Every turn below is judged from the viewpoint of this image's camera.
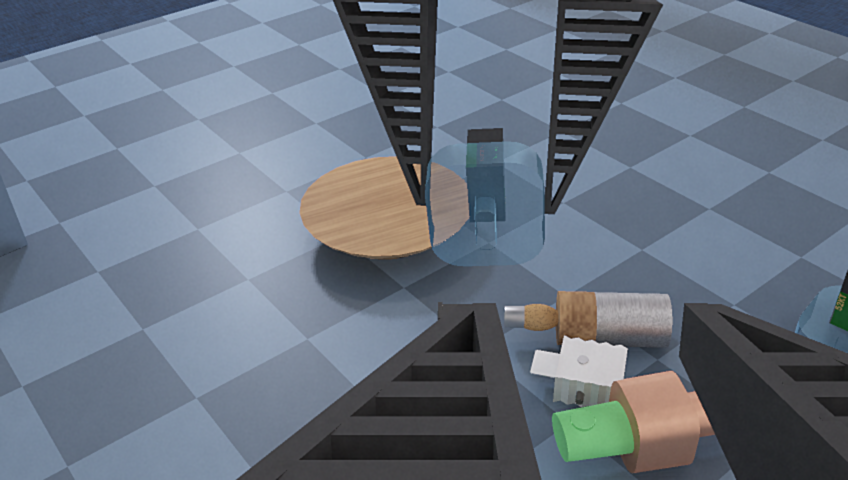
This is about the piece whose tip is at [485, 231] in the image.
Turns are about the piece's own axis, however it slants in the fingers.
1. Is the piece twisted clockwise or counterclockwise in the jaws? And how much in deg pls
counterclockwise, 4°
